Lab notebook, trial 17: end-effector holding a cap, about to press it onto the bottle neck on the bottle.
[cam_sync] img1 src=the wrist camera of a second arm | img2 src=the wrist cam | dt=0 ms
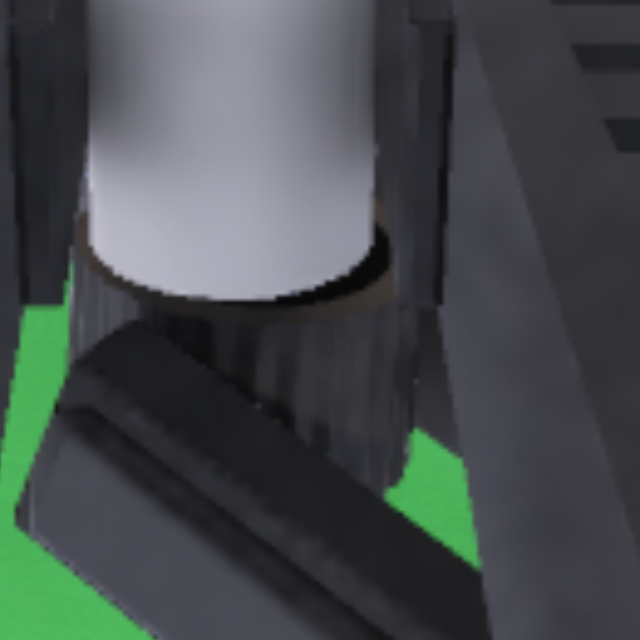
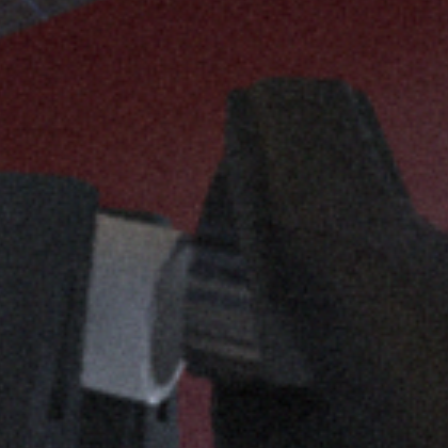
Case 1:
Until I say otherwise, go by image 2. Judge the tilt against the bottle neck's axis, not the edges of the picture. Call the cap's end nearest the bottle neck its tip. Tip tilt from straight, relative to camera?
4° toward the camera.
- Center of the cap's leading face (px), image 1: [251, 239]
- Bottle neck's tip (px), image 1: [231, 237]
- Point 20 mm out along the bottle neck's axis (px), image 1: [231, 582]
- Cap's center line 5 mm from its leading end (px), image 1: [245, 323]
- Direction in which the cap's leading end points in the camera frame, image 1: [0.06, -0.96, -0.27]
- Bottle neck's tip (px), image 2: [174, 318]
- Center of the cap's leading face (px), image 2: [214, 260]
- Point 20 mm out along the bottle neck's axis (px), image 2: [415, 371]
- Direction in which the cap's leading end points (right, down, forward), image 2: [-0.95, -0.16, 0.28]
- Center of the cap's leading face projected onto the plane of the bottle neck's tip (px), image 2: [184, 253]
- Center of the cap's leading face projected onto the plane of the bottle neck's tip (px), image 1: [251, 194]
